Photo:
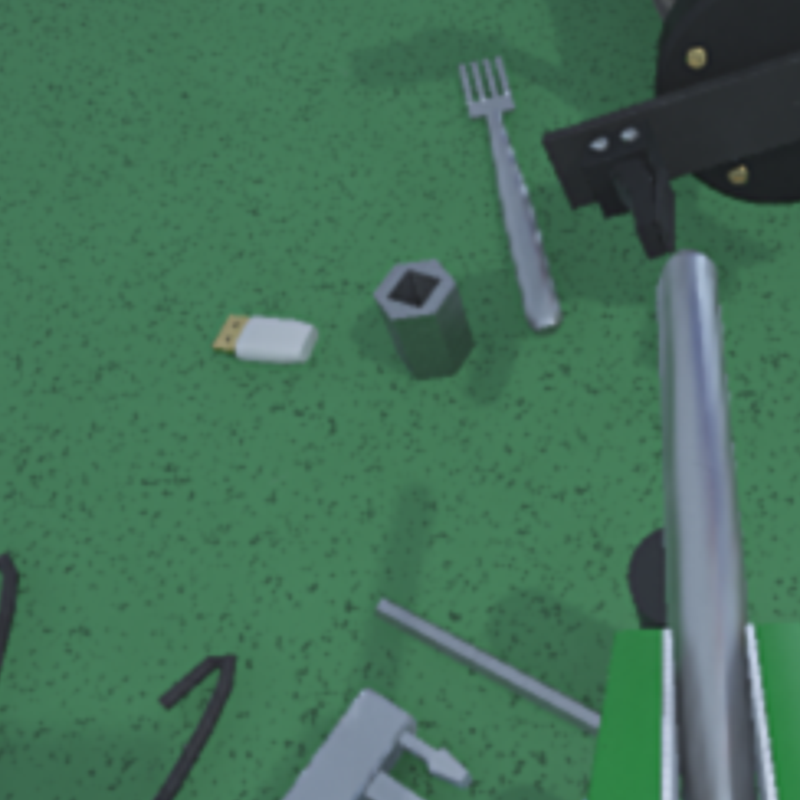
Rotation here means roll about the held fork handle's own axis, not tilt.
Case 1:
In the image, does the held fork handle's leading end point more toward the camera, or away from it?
away

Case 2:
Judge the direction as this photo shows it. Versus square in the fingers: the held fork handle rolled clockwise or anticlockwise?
clockwise

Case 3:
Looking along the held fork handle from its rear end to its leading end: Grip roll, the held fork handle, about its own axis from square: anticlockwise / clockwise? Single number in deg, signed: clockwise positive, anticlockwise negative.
+14.8
